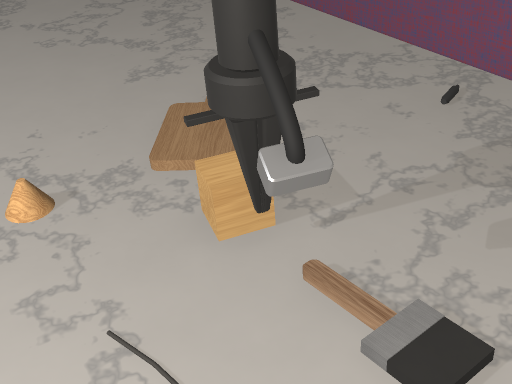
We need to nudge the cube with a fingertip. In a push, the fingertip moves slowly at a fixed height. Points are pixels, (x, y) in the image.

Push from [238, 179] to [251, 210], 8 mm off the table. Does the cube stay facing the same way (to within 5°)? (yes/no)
no
